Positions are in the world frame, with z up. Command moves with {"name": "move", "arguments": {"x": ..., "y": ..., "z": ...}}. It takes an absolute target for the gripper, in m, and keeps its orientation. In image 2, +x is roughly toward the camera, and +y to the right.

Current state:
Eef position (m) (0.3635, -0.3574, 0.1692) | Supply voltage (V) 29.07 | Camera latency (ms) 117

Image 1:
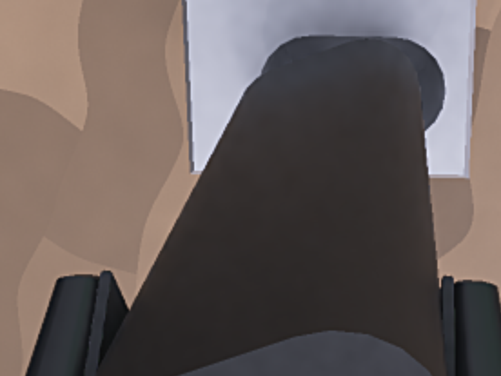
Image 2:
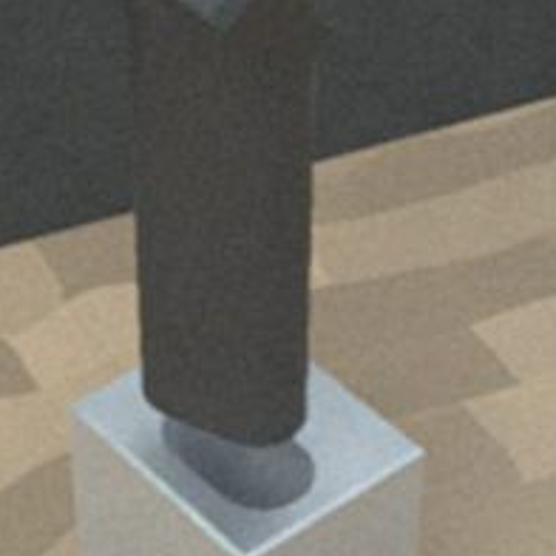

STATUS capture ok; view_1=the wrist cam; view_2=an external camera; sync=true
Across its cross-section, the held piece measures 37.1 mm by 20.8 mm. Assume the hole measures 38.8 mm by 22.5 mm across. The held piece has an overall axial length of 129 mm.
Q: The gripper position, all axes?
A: (0.3635, -0.3574, 0.1692)
